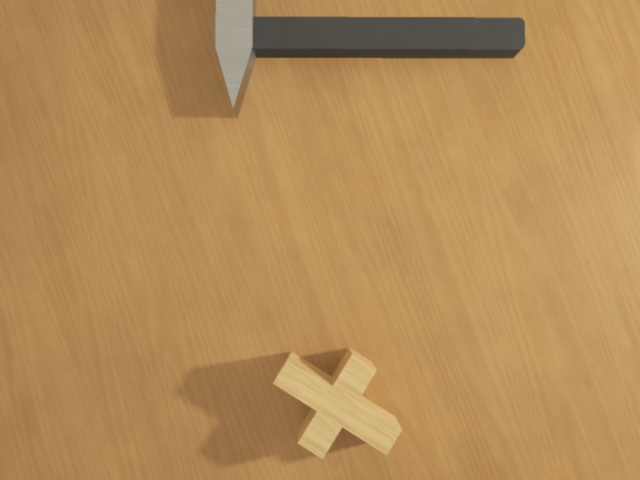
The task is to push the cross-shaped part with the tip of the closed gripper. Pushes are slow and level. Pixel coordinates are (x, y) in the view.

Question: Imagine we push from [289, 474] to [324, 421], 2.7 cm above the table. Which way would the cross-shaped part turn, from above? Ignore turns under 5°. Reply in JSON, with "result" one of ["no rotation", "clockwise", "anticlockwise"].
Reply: {"result": "no rotation"}
